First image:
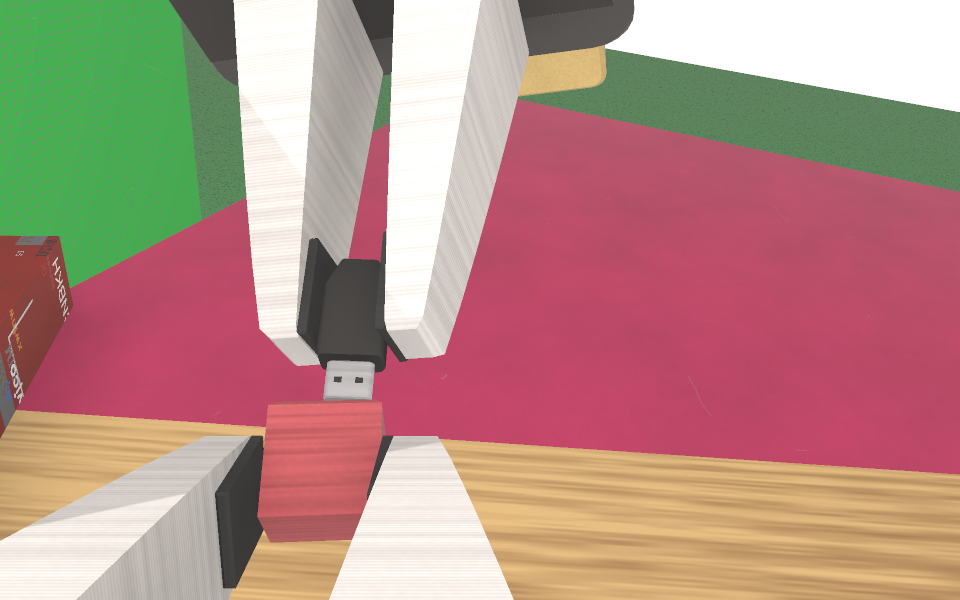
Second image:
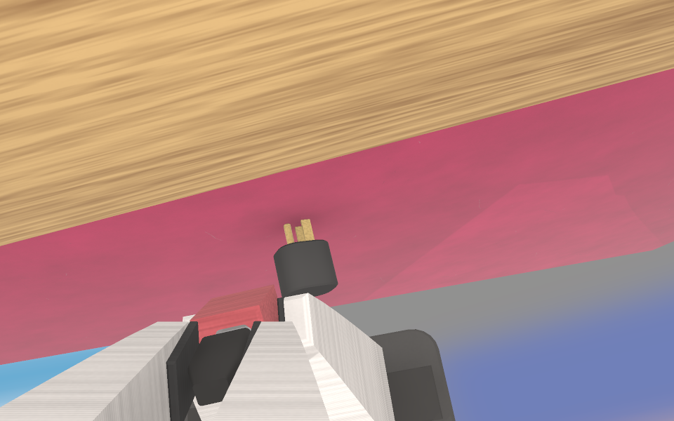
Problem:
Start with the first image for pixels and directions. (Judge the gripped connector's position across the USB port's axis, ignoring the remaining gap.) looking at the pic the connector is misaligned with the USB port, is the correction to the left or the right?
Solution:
to the left
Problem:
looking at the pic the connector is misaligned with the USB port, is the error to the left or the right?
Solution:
to the right
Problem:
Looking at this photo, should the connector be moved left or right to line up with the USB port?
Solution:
It should be moved left.
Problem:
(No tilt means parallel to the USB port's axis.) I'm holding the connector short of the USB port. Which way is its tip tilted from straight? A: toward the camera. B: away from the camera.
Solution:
B
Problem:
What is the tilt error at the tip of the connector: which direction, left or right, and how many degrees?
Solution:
Left, 3°
